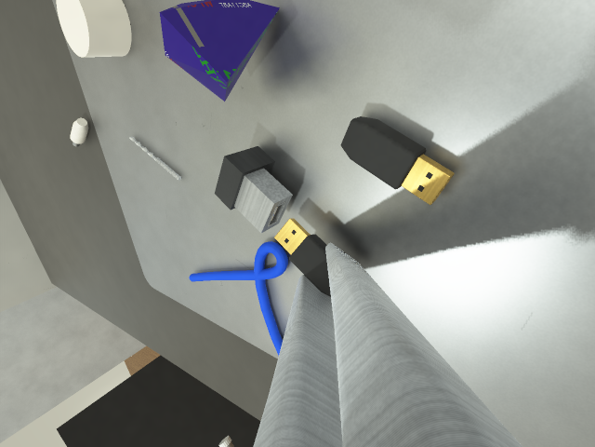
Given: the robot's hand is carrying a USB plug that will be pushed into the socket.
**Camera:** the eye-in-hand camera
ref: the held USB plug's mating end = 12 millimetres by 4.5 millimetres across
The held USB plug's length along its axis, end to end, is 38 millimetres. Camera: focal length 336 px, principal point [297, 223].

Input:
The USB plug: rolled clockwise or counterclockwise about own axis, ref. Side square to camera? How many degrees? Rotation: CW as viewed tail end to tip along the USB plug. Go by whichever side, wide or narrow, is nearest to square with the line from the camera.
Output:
19 degrees counterclockwise

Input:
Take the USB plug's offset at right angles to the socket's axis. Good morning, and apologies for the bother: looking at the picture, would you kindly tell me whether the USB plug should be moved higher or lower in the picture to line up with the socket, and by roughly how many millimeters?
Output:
Higher, by 2.2 mm

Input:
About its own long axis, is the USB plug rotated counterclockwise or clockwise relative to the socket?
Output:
clockwise
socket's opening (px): [276, 214]
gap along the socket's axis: 6.1 mm
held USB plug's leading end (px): [283, 227]
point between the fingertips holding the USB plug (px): [328, 270]
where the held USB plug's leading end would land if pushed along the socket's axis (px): [274, 219]
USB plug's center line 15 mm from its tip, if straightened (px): [306, 250]
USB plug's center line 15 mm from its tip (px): [306, 250]
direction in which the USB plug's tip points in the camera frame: [-0.69, -0.67, 0.26]
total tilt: 1 degree
